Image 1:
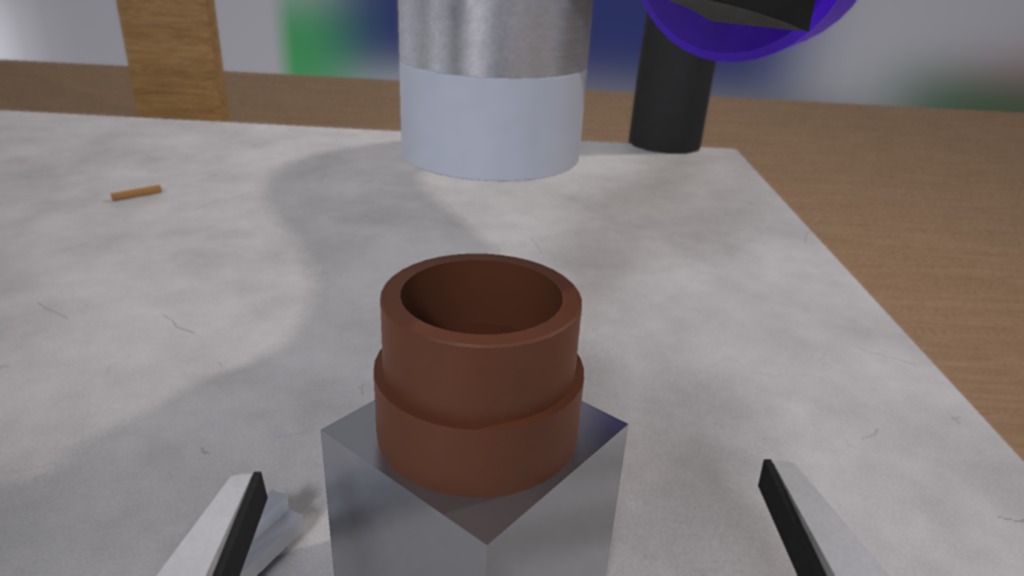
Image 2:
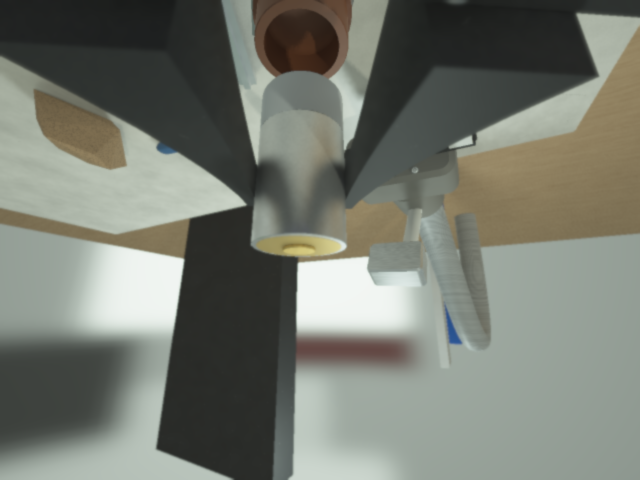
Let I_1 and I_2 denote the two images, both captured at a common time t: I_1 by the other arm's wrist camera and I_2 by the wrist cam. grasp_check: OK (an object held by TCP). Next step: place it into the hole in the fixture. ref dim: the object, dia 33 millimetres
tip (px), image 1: (490, 154)
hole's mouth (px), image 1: (481, 293)
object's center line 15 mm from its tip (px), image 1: (493, 72)
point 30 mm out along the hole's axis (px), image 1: (486, 151)
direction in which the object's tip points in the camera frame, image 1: [-0.05, 0.89, 0.45]
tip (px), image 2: (302, 104)
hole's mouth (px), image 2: (301, 49)
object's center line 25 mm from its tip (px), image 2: (301, 157)
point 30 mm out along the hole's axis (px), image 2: (300, 104)
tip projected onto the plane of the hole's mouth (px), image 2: (304, 49)
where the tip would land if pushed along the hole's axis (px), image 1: (485, 295)
